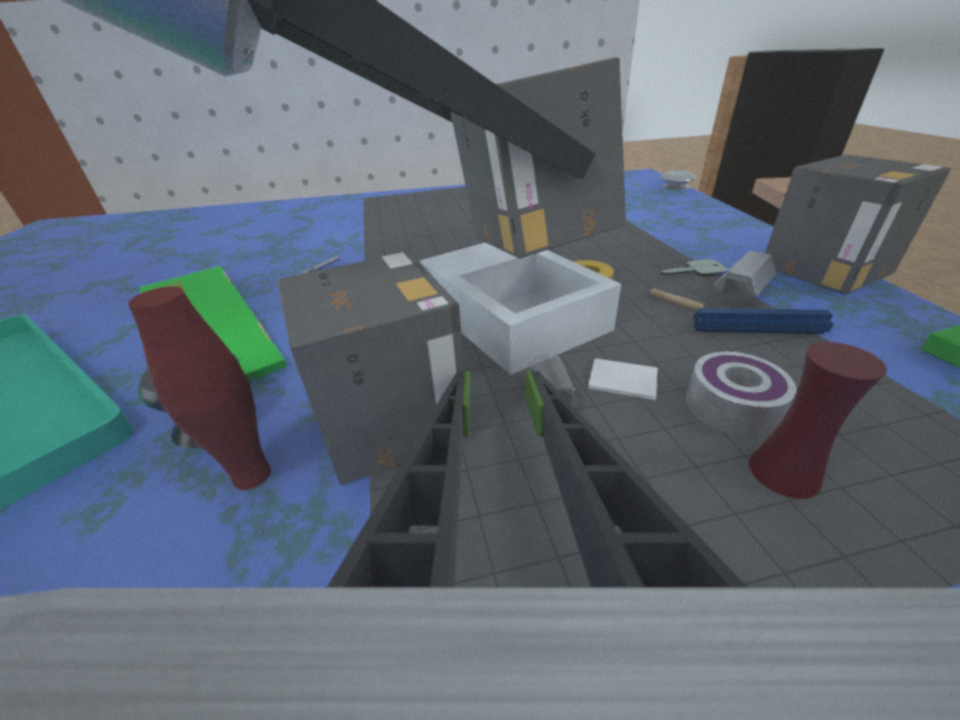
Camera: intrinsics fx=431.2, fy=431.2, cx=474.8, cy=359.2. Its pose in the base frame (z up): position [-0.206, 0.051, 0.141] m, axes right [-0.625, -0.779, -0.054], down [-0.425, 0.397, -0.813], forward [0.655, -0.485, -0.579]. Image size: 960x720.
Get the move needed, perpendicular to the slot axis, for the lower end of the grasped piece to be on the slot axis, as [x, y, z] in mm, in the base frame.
[13.1, 0.2, 0.0]
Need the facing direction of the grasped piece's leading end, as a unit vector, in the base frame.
[-0.18, -0.05, -0.98]
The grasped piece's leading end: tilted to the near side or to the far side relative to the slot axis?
Near side
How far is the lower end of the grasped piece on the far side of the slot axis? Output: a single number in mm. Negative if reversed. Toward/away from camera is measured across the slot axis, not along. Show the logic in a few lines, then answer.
Leading end at (545, 233), slot at (526, 279)
Gap along the axis ≈ 30.7 mm
Pushed straight in, it lands at (543, 285)
Its miss has a component of 6.8 px to the near side
Scale that way ≈ 0.75 px/mm
Offset = 6.8 / 0.75 = 9.1 mm
Answer: -9.1
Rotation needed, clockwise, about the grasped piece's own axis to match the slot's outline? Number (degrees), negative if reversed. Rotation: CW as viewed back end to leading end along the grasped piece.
-11
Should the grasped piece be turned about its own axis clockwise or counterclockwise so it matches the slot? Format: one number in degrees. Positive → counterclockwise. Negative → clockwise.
11
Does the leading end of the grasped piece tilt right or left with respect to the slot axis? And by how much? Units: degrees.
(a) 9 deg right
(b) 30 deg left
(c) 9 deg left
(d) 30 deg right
a
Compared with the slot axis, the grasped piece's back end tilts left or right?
Left
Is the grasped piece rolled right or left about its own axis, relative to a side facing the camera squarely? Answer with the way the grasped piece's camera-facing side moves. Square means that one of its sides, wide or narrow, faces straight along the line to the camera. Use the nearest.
Right
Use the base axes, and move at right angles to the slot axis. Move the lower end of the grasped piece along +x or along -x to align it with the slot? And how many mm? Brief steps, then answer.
Move right ≈ -9.5 mm, along [-0.72, -0.70, 0.00]
Move to the far side ≈ 9.0 mm, along [0.70, -0.72, 0.00]
x: -9.5 × -0.72 + 9.0 × 0.7 = 13.1 mm
Answer: 13.1 mm +x
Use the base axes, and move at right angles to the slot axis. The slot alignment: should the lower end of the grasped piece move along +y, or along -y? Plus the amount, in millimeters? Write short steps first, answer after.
Move right ≈ -9.5 mm, along [-0.72, -0.70, 0.00]
Move to the far side ≈ 9.0 mm, along [0.70, -0.72, 0.00]
y: -9.5 × -0.7 + 9.0 × -0.72 = 0.2 mm
Answer: 0.2 mm +y
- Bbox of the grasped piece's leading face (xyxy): [478, 213, 623, 258]
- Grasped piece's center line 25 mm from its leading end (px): (538, 183)
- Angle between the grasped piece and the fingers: 55 deg
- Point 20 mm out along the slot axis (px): (527, 246)
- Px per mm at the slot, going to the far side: 0.7
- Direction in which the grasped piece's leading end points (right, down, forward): [0.21, 0.85, 0.48]
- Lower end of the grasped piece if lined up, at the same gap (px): (527, 227)
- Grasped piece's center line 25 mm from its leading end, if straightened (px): (547, 183)
